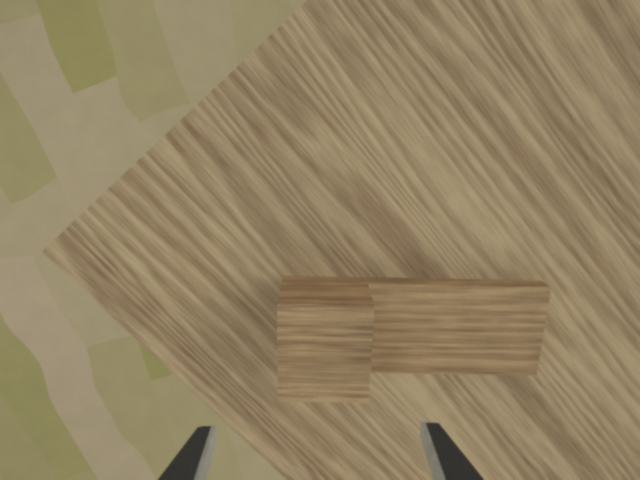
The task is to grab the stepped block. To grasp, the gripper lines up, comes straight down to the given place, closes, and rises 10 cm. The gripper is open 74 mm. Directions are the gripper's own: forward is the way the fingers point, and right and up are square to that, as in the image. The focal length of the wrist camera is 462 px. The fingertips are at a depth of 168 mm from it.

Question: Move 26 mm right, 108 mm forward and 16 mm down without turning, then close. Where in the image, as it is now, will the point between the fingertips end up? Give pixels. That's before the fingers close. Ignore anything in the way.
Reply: [360, 332]

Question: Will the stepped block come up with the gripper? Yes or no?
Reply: No

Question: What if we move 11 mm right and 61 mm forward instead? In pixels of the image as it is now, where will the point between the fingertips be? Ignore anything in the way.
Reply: [339, 347]
